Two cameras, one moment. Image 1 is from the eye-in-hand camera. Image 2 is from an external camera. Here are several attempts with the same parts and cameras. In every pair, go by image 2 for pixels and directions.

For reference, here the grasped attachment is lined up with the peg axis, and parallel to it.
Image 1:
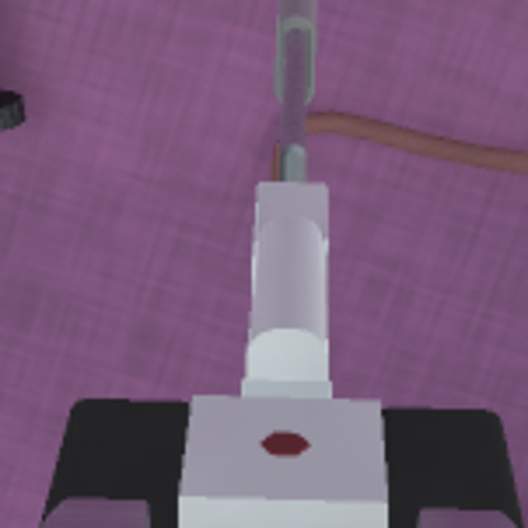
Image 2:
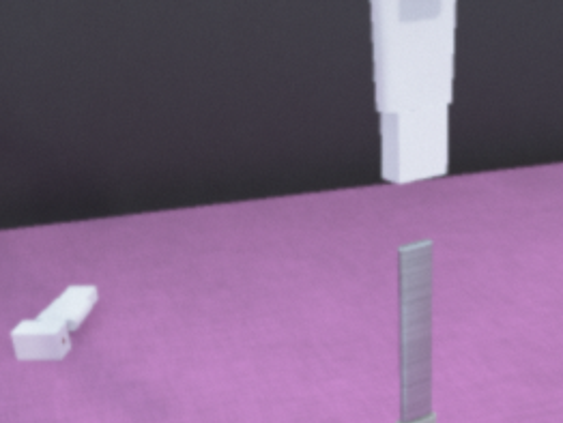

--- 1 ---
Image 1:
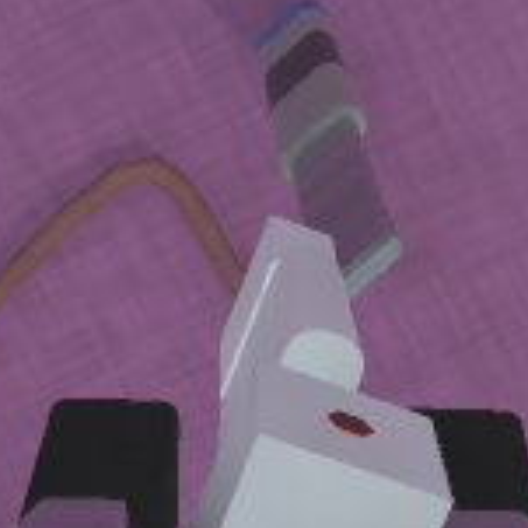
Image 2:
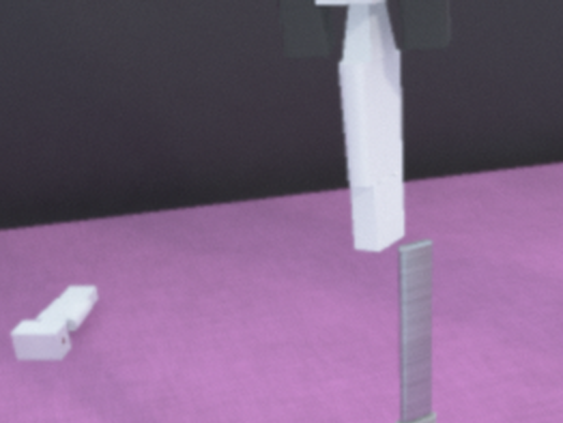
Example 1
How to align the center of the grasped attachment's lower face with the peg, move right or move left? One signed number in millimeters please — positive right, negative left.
8.9
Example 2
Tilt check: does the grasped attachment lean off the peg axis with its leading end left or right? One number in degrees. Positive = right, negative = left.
1.7
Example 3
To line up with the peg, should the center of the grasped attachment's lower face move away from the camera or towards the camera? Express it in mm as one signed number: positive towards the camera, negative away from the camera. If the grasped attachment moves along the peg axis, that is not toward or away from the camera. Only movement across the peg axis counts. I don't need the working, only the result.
-0.4
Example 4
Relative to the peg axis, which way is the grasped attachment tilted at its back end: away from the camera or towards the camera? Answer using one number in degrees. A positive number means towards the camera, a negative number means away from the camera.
-2.2
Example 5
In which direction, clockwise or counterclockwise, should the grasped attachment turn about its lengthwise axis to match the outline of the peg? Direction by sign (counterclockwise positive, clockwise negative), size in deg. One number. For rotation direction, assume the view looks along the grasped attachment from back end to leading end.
-26.7
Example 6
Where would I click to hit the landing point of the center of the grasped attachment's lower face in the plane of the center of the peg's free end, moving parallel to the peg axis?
(380, 244)
